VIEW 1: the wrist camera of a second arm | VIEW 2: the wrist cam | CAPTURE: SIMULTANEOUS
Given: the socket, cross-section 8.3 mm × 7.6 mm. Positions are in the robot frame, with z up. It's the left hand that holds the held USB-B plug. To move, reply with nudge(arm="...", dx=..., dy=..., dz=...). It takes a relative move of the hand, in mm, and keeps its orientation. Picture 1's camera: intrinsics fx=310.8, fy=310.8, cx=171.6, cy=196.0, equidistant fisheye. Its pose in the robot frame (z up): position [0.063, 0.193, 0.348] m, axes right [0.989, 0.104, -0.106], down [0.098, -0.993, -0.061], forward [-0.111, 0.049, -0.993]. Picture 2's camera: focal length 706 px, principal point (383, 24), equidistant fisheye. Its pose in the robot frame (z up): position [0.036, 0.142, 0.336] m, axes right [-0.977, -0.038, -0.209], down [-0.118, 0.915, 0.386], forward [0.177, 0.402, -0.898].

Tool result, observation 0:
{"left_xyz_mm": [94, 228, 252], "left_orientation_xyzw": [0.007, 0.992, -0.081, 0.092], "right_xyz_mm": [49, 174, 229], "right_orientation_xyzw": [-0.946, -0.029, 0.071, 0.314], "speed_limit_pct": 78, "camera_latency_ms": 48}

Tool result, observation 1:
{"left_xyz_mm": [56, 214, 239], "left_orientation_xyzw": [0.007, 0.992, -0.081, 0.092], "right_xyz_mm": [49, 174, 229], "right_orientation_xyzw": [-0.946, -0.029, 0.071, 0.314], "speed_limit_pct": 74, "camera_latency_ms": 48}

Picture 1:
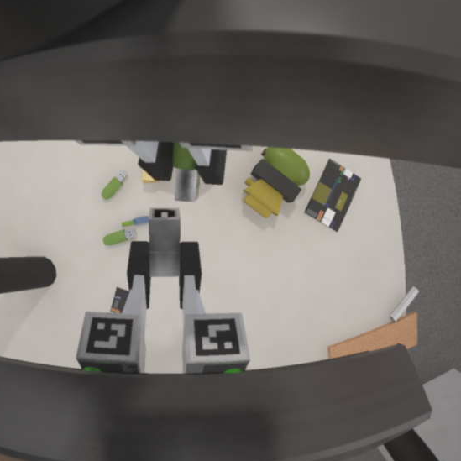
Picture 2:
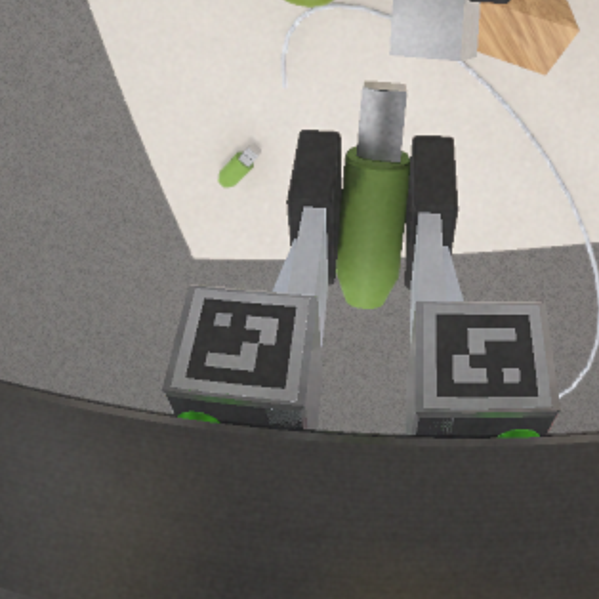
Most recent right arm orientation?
[-0.946, -0.029, 0.071, 0.314]
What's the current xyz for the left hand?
[56, 214, 239]
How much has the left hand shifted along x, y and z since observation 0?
[-38, -14, -13]
